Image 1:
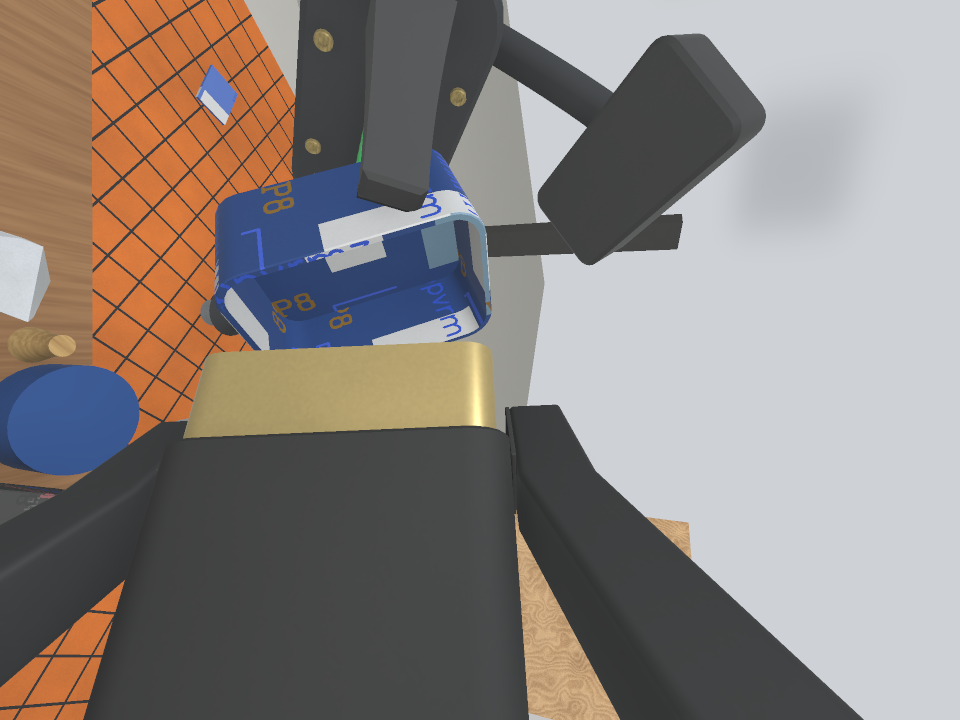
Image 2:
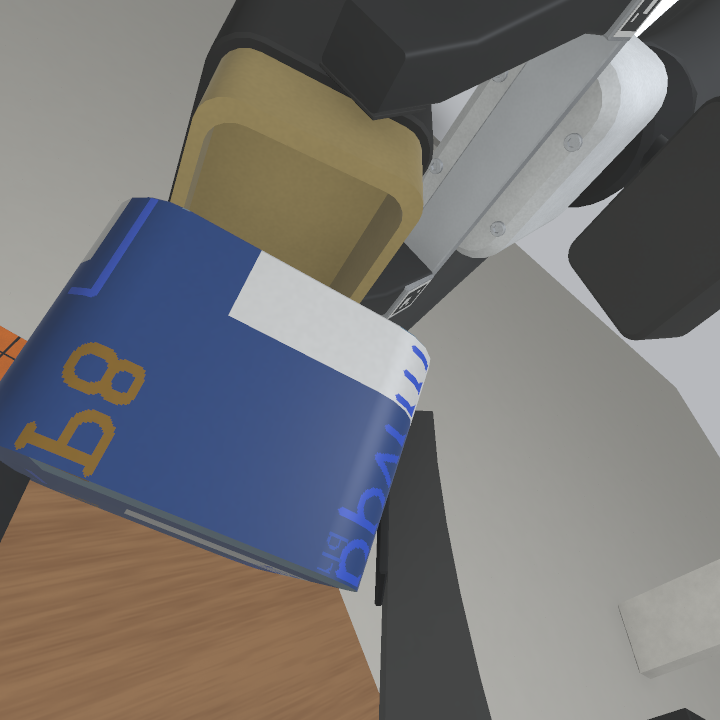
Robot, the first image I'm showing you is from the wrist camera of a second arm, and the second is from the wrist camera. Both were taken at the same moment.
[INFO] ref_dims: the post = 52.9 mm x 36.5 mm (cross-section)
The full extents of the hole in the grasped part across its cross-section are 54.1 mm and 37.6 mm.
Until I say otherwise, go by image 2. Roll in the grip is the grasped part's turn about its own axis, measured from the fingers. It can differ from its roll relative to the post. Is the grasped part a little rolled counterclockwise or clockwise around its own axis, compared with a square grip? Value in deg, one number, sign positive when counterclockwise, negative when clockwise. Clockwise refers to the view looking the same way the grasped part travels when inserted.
-25
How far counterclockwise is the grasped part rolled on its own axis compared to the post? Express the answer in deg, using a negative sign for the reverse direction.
-1
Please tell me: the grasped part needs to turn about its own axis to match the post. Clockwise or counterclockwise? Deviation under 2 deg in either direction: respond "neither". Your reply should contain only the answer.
neither
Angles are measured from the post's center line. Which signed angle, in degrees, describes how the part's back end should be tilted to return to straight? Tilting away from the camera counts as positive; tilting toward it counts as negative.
-17°
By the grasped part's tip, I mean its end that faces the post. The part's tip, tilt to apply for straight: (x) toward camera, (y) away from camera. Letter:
y
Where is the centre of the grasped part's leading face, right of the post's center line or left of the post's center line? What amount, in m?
0.000 m
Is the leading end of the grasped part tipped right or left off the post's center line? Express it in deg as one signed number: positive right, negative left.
11
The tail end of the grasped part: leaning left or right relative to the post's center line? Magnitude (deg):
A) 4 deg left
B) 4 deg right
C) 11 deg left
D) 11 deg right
C
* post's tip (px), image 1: (369, 386)
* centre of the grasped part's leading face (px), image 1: (376, 312)
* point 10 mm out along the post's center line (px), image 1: (372, 345)
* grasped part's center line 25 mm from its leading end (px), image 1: (357, 247)
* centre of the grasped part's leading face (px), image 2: (245, 347)
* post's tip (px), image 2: (267, 266)
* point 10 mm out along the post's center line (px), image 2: (258, 307)
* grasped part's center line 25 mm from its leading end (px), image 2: (170, 502)
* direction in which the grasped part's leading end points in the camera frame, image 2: [0.32, -0.85, 0.41]
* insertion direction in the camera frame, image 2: [0.05, -0.77, 0.63]
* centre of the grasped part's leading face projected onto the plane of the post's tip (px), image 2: (265, 265)
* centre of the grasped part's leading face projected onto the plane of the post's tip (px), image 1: (370, 387)
